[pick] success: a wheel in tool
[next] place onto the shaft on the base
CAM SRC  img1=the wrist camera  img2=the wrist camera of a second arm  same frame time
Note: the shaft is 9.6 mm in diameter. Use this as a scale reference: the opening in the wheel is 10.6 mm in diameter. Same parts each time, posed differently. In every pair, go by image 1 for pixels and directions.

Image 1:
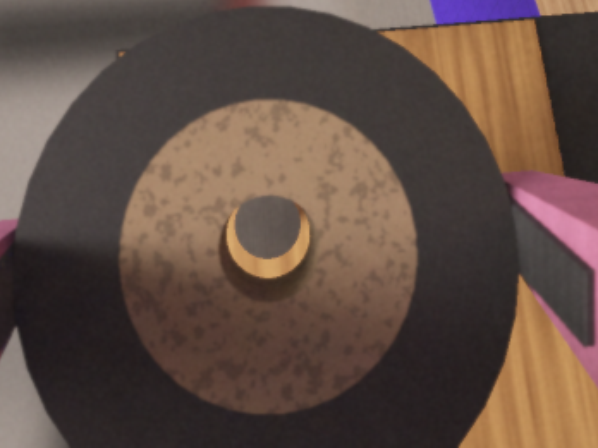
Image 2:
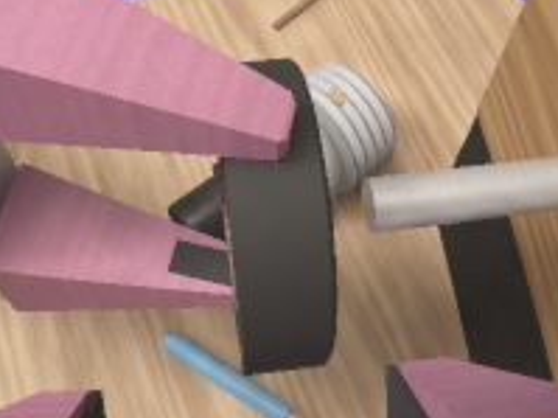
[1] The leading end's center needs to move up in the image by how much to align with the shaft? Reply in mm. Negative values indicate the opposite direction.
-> 0
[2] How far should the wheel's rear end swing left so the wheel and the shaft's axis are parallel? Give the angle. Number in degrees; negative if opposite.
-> 0
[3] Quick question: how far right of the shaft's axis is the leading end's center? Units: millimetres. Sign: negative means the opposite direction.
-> 0
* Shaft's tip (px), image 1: (267, 224)
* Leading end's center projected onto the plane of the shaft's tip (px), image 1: (267, 225)
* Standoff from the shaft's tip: 11 mm

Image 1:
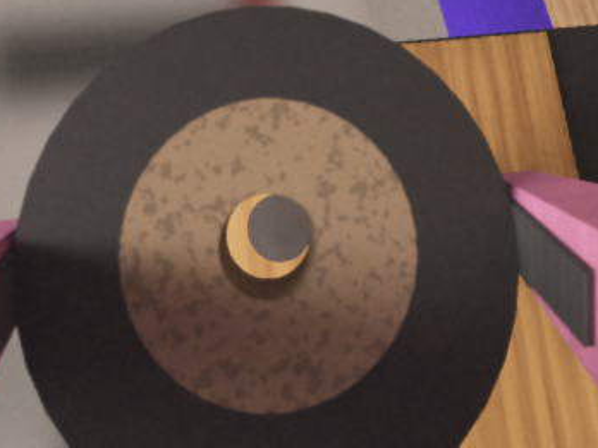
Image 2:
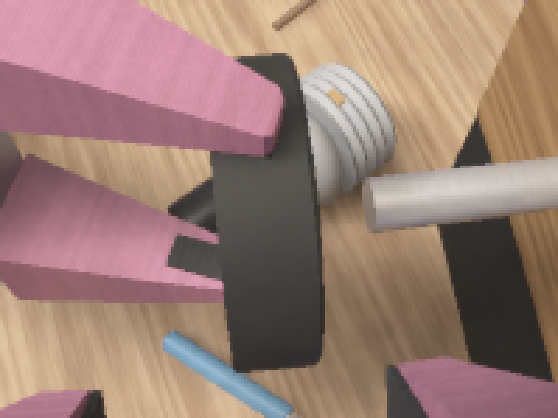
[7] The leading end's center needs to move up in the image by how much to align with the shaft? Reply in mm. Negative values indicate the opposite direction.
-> 0
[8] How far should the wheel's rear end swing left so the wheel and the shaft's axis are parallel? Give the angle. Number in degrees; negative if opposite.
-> 1
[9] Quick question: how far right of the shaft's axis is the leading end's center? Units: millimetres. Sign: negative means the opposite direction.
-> -1
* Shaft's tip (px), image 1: (279, 227)
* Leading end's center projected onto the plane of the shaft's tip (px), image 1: (269, 228)
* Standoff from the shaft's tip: 12 mm

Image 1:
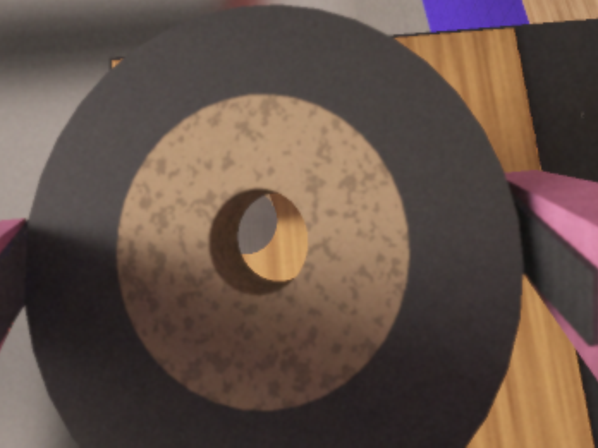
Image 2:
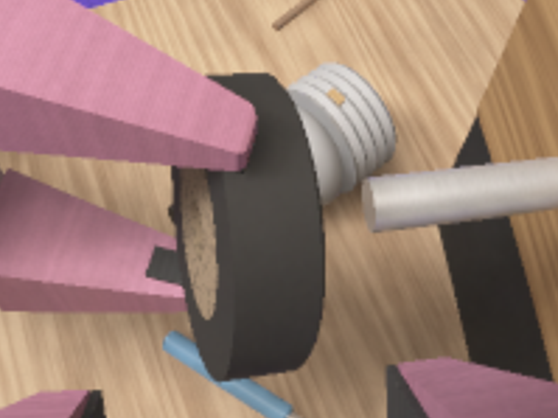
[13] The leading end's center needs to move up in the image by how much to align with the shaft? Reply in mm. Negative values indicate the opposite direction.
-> 1
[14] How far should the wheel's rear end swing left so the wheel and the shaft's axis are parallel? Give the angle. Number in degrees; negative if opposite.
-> -11
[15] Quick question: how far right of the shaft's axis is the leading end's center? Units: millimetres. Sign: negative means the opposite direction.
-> 5
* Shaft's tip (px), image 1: (245, 221)
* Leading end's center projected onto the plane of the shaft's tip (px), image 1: (276, 225)
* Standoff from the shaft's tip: 16 mm

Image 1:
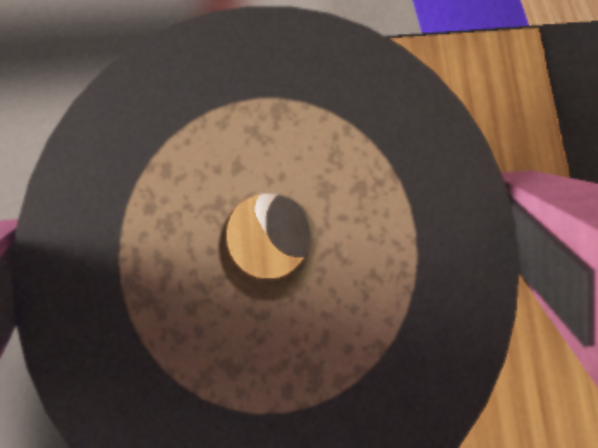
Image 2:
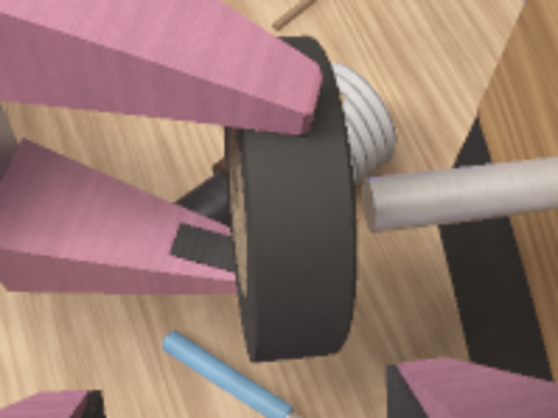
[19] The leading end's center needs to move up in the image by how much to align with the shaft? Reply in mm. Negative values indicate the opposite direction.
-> 1
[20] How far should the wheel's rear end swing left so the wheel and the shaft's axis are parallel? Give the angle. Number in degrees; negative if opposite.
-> -2
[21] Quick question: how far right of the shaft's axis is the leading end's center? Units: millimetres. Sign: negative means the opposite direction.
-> -5
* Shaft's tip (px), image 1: (298, 221)
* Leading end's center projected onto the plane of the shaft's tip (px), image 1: (265, 229)
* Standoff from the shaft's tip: 9 mm
